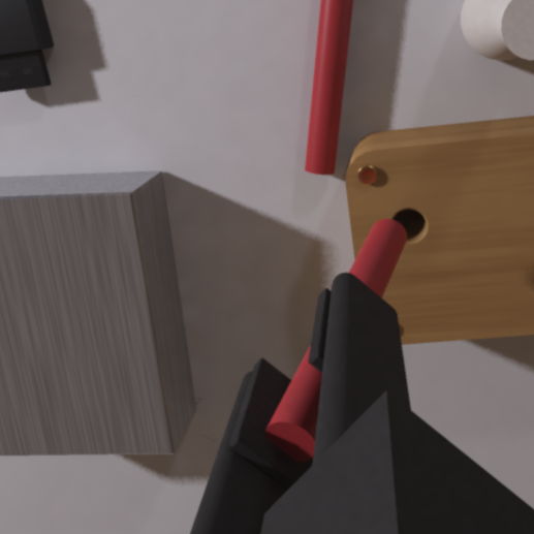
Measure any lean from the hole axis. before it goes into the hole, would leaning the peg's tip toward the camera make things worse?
yes

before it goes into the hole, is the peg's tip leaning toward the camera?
yes

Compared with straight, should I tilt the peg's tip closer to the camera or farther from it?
Farther from the camera.

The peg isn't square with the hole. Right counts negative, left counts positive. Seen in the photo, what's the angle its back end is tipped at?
13°

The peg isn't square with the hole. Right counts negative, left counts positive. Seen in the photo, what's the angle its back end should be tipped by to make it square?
-13°

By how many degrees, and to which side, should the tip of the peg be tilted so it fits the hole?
13° to the left

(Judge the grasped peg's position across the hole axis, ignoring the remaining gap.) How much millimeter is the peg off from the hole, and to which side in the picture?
4.5 mm to the left

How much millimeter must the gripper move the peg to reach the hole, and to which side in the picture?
4.5 mm to the right

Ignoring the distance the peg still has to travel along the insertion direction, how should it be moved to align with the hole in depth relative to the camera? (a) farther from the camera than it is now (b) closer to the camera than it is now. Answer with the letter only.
a
